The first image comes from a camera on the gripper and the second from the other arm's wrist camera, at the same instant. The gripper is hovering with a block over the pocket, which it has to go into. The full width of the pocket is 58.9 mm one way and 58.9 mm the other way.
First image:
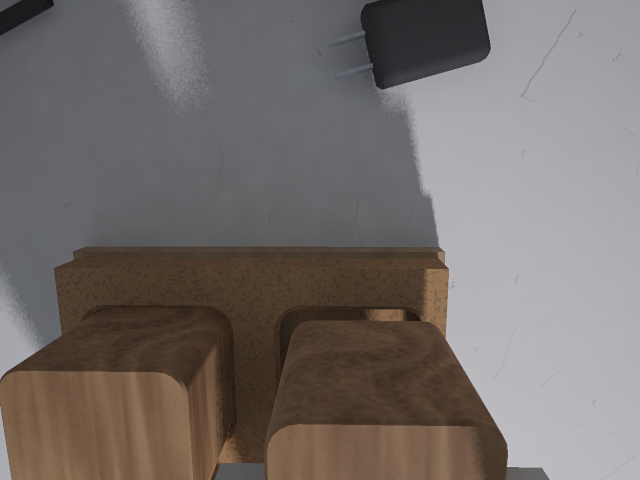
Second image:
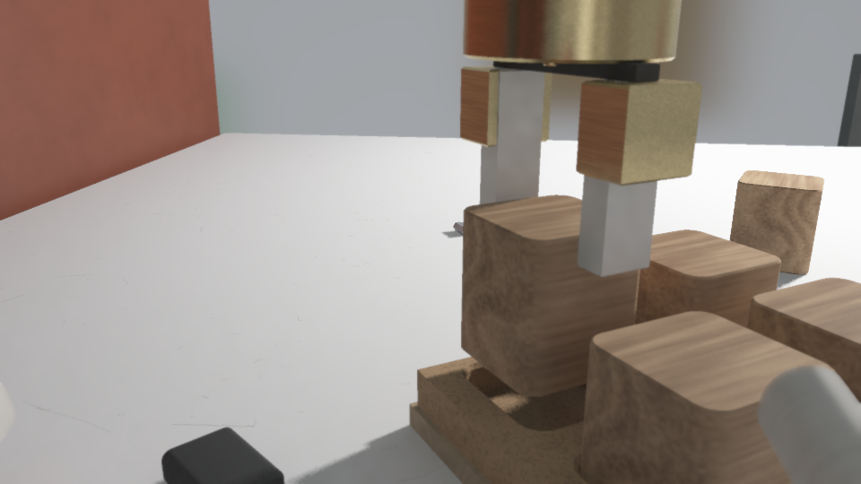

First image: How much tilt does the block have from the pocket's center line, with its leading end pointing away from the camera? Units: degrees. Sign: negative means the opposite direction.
0
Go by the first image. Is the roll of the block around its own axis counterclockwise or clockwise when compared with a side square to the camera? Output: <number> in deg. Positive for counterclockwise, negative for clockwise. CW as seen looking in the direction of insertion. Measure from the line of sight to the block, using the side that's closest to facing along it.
-7
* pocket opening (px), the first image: [351, 379]
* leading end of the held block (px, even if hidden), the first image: [366, 390]
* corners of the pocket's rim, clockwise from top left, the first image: [278, 310], [426, 311], [420, 444], [281, 442]
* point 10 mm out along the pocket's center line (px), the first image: [352, 391]
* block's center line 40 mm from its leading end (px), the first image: [374, 459]
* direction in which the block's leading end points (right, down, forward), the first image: [0.03, -0.19, 0.98]
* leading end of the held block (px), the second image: [543, 356]
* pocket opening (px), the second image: [550, 382]
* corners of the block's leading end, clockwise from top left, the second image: [456, 344], [555, 322], [636, 369], [527, 400]
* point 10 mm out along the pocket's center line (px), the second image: [551, 362]
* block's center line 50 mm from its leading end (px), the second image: [549, 249]
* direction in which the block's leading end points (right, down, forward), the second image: [0.00, 0.95, 0.30]
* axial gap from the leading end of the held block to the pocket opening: 10.4 mm
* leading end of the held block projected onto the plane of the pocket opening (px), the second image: [541, 377]
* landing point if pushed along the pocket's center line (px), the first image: [364, 377]
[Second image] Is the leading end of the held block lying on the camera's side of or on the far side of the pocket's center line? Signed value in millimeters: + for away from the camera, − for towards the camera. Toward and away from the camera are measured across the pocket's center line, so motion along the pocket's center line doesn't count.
3.7
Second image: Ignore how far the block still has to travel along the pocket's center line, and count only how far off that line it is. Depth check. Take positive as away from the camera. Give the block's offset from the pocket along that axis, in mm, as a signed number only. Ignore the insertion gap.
+3.7
